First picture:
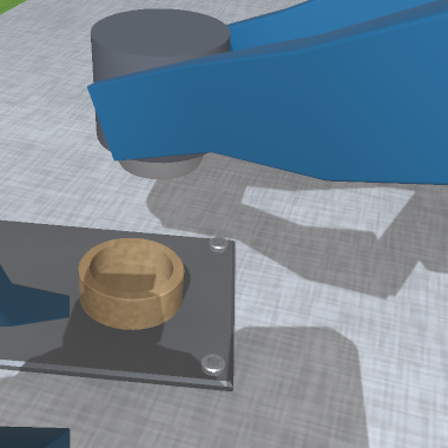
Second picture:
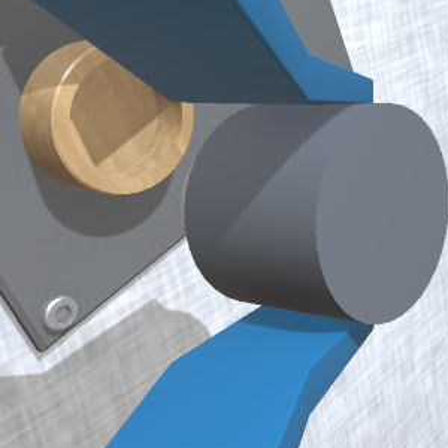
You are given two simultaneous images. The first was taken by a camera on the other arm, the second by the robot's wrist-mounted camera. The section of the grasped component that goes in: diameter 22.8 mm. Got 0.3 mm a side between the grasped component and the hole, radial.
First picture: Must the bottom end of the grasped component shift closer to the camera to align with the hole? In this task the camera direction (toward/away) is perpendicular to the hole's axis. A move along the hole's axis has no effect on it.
yes
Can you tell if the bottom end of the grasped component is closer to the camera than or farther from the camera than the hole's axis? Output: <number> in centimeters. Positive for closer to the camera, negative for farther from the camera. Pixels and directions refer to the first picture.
-1.1
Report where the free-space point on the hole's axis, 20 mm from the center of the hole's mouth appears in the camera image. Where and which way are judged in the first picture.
(132,204)
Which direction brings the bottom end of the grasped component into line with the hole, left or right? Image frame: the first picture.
left
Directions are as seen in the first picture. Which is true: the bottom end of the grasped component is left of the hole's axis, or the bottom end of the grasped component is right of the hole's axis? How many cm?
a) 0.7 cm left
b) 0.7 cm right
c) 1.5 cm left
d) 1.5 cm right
b
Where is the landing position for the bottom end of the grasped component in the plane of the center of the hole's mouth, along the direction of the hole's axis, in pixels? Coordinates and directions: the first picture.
(155,245)
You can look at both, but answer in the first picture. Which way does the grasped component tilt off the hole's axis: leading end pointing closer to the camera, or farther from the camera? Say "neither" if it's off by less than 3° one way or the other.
neither
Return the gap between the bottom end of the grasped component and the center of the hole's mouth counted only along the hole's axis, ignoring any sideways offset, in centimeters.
2.8 cm
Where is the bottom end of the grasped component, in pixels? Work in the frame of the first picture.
(159,158)
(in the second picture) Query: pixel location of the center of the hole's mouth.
(129,118)
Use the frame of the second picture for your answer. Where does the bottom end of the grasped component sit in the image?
(233,199)
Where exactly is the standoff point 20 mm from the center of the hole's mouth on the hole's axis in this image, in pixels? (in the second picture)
(201,123)
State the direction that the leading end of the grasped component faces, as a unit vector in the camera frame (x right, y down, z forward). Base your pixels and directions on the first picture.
[-0.01, 0.76, 0.65]
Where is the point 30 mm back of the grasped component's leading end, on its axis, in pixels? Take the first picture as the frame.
(160,45)
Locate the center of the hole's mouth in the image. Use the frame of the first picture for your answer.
(131,266)
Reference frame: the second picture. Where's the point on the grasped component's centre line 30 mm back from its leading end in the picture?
(373,211)
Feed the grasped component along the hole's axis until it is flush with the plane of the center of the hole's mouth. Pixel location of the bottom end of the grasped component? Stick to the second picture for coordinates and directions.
(132,184)
